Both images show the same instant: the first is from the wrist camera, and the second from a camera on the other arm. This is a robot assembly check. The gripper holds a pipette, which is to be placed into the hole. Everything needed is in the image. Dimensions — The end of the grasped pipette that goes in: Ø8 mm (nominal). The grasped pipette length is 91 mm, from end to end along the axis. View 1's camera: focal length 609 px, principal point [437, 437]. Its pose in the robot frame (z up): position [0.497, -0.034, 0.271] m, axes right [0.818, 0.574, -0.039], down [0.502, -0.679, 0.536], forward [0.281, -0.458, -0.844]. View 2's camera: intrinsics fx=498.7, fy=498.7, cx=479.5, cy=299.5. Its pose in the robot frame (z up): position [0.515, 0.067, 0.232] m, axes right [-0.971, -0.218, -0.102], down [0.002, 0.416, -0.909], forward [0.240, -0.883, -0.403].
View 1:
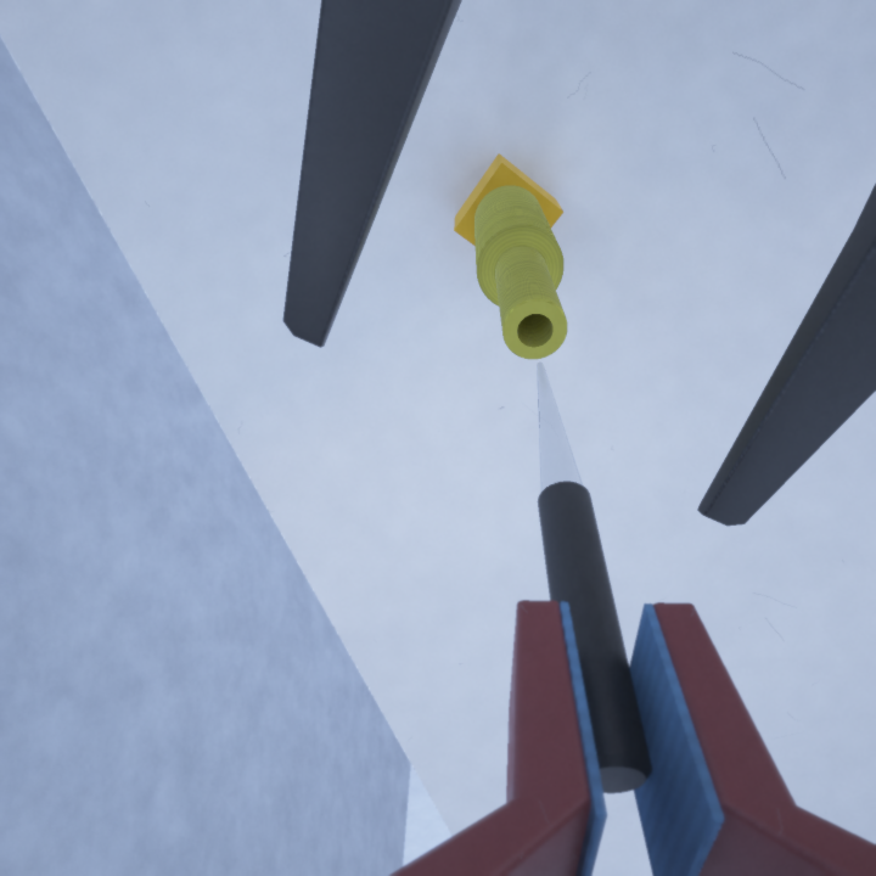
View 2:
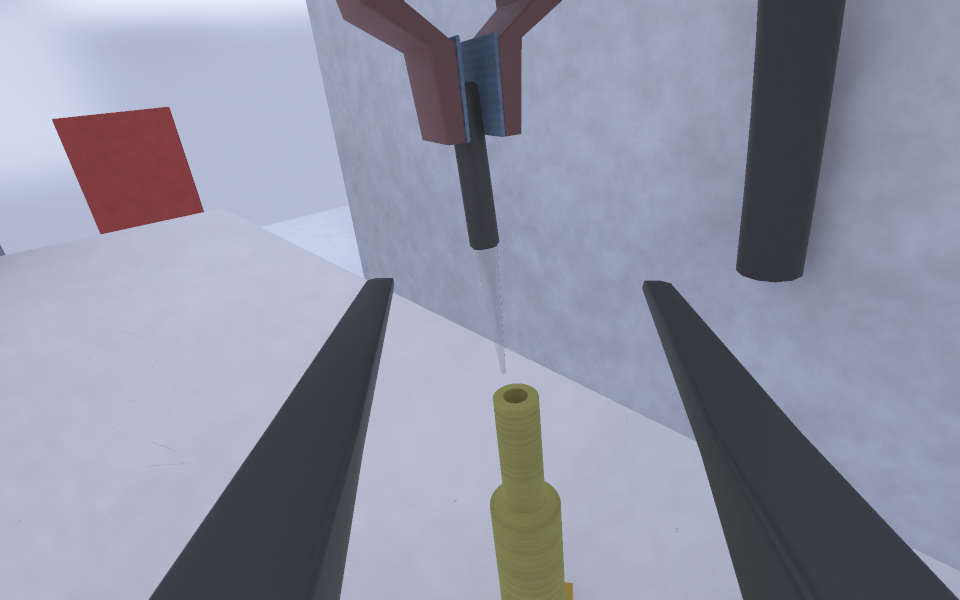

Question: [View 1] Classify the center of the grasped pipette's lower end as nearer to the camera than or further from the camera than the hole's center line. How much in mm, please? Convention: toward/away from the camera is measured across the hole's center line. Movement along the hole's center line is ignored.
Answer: further, 6.0 mm

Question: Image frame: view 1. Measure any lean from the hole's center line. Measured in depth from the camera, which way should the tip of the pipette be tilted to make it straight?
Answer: Away from the camera

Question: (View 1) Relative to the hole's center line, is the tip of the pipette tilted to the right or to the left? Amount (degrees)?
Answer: right, 2°
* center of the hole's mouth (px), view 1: [535, 330]
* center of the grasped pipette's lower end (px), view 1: [540, 364]
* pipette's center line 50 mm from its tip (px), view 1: [567, 521]
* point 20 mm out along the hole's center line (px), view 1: [544, 367]
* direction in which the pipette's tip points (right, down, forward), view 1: [0.04, -0.63, 0.78]
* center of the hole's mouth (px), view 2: [515, 395]
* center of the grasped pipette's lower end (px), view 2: [503, 372]
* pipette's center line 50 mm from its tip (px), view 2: [482, 227]
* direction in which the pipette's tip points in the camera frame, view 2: [0.15, 0.94, 0.31]
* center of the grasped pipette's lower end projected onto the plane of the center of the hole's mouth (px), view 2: [505, 387]
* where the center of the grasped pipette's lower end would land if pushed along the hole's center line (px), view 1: [537, 353]

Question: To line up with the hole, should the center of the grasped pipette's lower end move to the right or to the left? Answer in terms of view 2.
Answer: right

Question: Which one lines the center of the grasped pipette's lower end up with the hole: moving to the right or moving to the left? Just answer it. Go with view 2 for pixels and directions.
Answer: right
